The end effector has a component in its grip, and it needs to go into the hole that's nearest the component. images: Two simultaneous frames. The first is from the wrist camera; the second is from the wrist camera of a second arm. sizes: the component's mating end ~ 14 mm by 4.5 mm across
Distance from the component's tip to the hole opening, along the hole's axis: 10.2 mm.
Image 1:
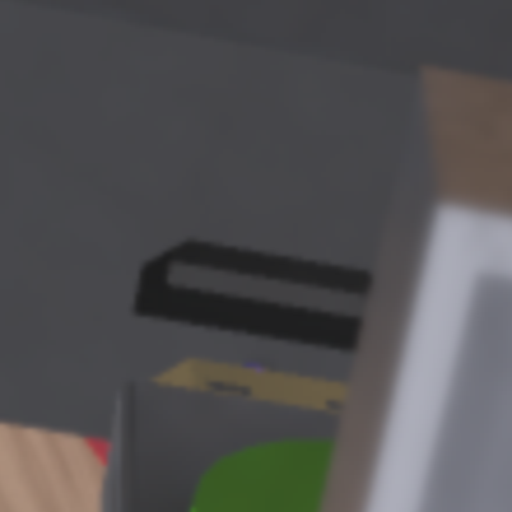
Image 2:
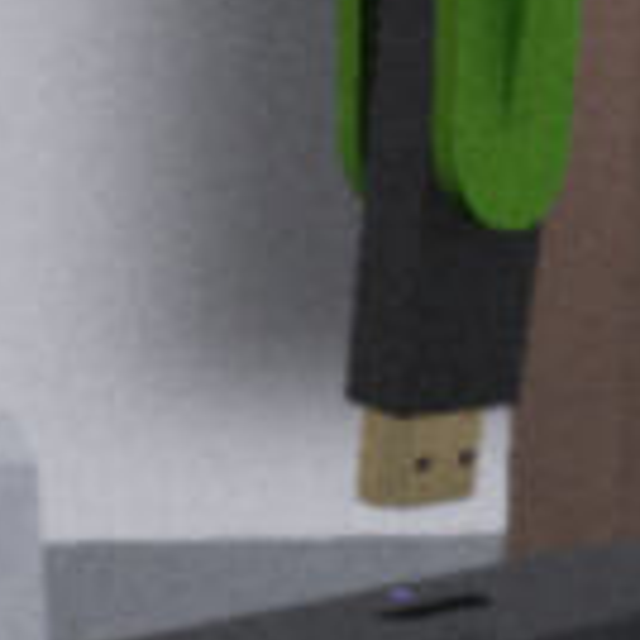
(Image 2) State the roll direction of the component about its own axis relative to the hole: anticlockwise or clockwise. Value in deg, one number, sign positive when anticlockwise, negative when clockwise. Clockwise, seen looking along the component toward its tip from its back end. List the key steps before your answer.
Across its tip, its midline runs from (404,492) to (439,505)
Matched to the hole, that would run from (405,492) to (439,505)
So it's rolled about 1° anticlockwise
So: 1
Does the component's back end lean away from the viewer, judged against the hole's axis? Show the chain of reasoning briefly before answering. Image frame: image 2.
If it were straight, the component would be seen about 80° from end-on
It's seen about 75° from end-on
Its back end leans 80 - 75 = 5° toward the viewer, so its tip points away from the viewer
So: no
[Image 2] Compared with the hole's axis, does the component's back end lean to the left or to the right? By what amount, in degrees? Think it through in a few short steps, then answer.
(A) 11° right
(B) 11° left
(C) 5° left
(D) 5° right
Tip at (422,499)
20 mm back along its center line: (446,283)
If it were straight, that would be at (425,279)
The difference has a component of 21.3 px to the right
At about 10.97 px/mm, that's 21.3 / 10.97 = 1.9 mm
Its back end leans asin(1.9 / 20) = 5° that way, so its tip points to the left
So: D
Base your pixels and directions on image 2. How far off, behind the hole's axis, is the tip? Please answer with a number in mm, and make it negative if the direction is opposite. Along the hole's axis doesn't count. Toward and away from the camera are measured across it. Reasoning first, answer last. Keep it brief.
Image 2: tip at (422,499), hole at (439,608)
Image 1: tip at (275,412), hole at (269,296)
Let g be the gap along the axis, d the offset away from image 2's camera, and s the offset to the right in image 2
s ≈ -1.9 mm
In image 2 it looks 10.2 mm out along the axis: 0.97 g + 0.23 d = 10.2
In image 1 it looks -0.3 mm across the axis (right is positive): -0.9 d - 0.43 s = -0.3
Solving: g = 10.2 mm, d = 1.2 mm
So: 1.2
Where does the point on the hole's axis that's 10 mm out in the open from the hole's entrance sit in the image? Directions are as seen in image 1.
(276,372)
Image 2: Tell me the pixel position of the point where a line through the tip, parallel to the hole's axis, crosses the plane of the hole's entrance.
(420,604)
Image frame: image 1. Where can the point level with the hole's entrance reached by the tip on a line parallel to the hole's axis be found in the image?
(268,332)
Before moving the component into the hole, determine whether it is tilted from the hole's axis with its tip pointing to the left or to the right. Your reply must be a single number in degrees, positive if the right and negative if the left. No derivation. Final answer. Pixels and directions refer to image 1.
-2
